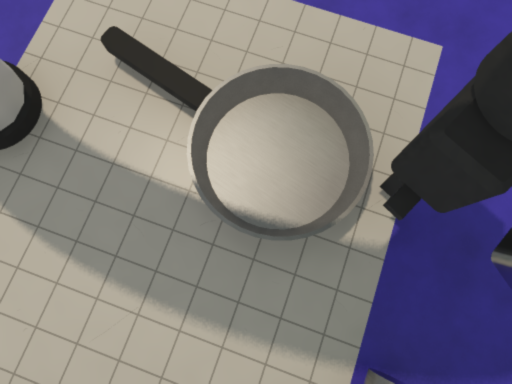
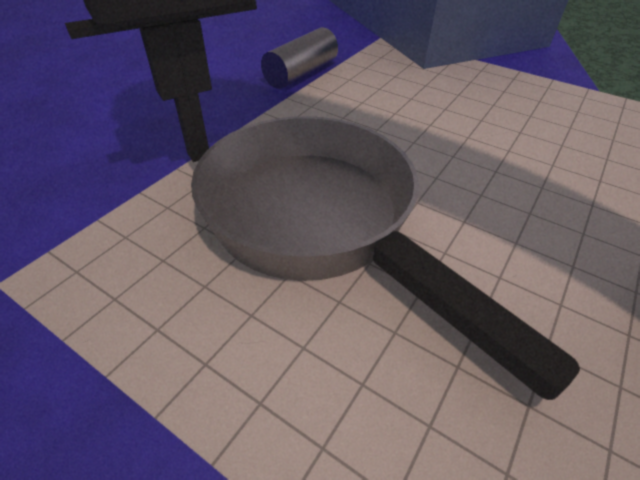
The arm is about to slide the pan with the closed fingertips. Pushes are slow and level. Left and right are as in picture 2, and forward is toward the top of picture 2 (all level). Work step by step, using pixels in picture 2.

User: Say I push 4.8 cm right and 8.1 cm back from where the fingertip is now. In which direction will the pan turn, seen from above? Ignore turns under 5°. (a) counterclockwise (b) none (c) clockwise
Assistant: Center of mass: (313, 204)
Path: (199, 155) to (242, 220)
Looking along the push, its line passes 5.4 cm right of the center of mass.
Pushing on the right turns it counterclockwise.
Answer: a
